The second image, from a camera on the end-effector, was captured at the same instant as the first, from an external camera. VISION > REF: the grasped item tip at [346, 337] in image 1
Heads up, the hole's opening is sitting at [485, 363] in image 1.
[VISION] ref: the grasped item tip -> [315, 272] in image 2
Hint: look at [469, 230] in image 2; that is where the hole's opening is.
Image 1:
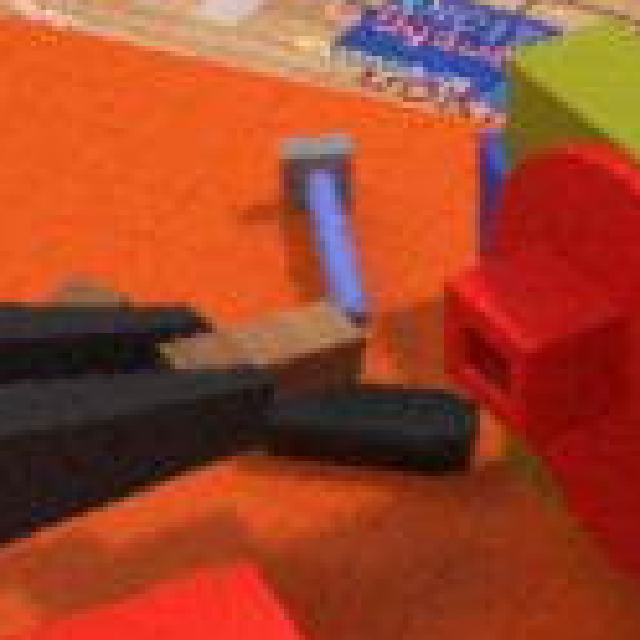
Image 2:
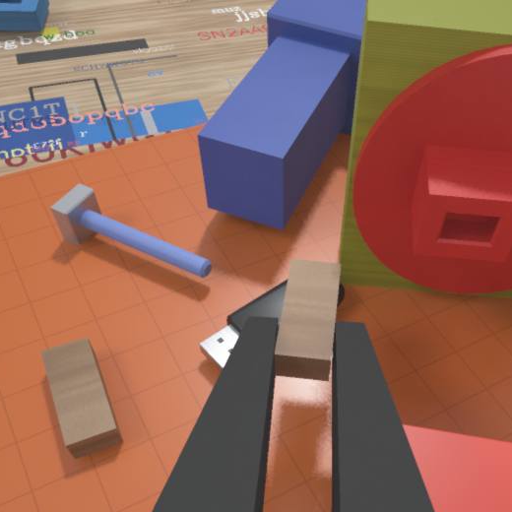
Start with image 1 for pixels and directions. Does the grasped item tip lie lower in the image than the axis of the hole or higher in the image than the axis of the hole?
Higher

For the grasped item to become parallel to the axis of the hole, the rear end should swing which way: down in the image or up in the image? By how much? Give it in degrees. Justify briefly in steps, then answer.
Tip at [346, 337]
10 mm back along its center line: [296, 351]
If it were straight, that would be at [297, 355]
The difference has a component of 4.4 px up in the image
At about 5.7 px/mm, that's 4.4 / 5.7 = 0.8 mm
Its rear end leans asin(0.8 / 10) = 5° that way, so its tip points down in the image
So: Down, 5°

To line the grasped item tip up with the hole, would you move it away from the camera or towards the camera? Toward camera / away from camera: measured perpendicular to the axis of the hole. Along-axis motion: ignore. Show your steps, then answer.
Image 1: tip at [346, 337], hole at [485, 363]
Image 2: tip at [315, 272], hole at [469, 230]
Let g be the gap along the axis, d the offset away from image 1's camera, and s the offset downward in image 1
s ≈ -12.6 mm
In image 1 it looks 21.0 mm out along the axis: 0.9 g + 0.44 d + 0.01 s = 21.0
In image 2 it looks -41.9 mm across the axis (right is positive): -0.94 d + 0.33 s = -41.9
Solving: g = 3.8 mm, d = 40.2 mm
So: Towards

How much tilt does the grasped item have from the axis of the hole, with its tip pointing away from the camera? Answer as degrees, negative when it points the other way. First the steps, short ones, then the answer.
If it were straight, the grasped item would be seen about 66° from end-on
It's seen about 65° from end-on
Its rear end leans 66 - 65 = 1° towards the camera, so its tip points away from the camera
So: 1
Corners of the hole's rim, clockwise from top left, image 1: [462, 322], [508, 362], [508, 404], [462, 364]
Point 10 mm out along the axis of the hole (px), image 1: [434, 383]
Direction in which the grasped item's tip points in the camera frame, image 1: [0.87, -0.23, 0.43]
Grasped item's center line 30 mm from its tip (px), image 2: [303, 356]
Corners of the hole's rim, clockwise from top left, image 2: [446, 214], [500, 219], [490, 244], [439, 240]
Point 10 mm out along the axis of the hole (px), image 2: [472, 258]
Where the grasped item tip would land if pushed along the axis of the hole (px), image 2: [316, 262]
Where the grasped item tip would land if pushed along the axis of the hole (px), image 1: [365, 330]

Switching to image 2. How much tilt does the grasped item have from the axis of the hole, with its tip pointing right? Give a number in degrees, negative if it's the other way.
1
